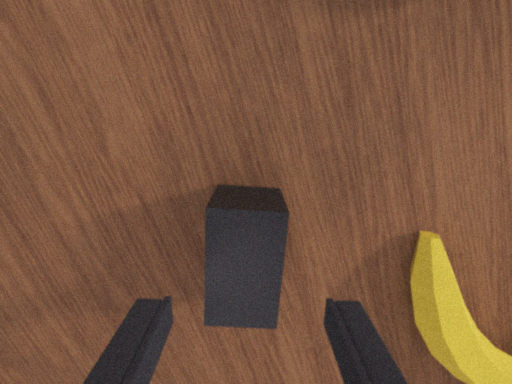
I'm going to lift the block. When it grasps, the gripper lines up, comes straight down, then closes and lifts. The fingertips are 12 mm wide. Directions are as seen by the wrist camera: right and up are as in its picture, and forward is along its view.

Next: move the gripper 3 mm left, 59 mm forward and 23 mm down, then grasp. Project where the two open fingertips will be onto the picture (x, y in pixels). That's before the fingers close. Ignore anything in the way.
[199, 302] and [293, 303]

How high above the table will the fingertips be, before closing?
13 mm

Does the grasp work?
No
